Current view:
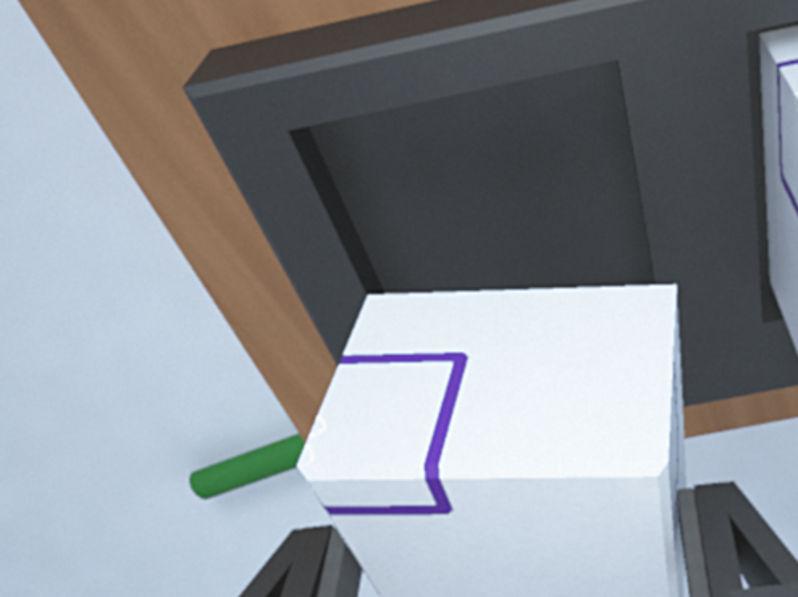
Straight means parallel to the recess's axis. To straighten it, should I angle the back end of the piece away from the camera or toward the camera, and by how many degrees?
Toward the camera, 6 degrees

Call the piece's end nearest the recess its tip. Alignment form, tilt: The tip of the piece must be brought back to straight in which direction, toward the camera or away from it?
The tip must be brought back 6° away from the camera.

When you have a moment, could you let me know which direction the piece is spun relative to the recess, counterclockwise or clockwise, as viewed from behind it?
Clockwise

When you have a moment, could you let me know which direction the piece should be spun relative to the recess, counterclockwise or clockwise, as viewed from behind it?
Counterclockwise

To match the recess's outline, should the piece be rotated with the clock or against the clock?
against

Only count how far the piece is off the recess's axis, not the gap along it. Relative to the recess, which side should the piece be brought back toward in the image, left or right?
Left

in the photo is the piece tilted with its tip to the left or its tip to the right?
right

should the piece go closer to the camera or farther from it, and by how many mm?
closer to the camera, 9.3 mm
